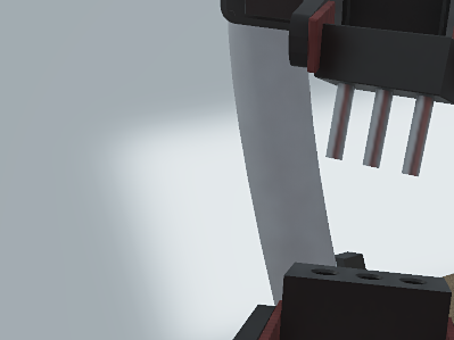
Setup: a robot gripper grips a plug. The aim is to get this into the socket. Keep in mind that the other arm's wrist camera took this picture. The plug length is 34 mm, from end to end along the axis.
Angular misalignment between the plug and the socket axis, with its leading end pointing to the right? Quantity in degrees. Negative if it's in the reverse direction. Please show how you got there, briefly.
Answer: Leading end at (370, 166)
30 mm back along its center line: (392, 52)
If it were straight, that would be at (382, 50)
The difference has a component of 10.0 px to the right
At about 3.82 px/mm, that's 10.0 / 3.82 = 2.6 mm
Its tail end leans asin(2.6 / 30) = 5° that way, so its leading end points to the left
So: -5

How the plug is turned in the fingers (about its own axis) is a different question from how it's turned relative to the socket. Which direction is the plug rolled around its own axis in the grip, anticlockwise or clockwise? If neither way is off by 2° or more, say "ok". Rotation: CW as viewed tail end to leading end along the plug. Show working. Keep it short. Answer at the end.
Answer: Across its leading end, its midline runs from (327, 157) to (417, 176)
Square in the fingers, that would run from (319, 156) to (421, 177)
So it's rolled about 27° clockwise
So: Clockwise

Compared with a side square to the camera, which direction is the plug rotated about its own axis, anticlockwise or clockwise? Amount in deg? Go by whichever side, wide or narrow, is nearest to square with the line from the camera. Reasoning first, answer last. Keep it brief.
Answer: Across its leading end, its midline runs from (327, 157) to (417, 176)
Square to the camera, that would run from (319, 156) to (421, 177)
So it's rolled about 28° clockwise
So: 28° clockwise

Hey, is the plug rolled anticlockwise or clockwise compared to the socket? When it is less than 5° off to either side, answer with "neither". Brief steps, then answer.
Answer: Across its leading end, its midline runs from (327, 157) to (417, 176)
Matched to the socket, that would run from (319, 156) to (421, 177)
So it's rolled about 27° clockwise
So: Clockwise

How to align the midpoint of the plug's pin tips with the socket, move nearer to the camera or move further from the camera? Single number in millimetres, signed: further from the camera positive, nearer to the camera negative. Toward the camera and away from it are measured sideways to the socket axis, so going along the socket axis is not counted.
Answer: -7.3

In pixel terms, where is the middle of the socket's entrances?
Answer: (369, 276)

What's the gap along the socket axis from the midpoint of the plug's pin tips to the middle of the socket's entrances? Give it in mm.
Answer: 29.0 mm

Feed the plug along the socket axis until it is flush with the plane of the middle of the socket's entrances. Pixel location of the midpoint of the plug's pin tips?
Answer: (360, 270)
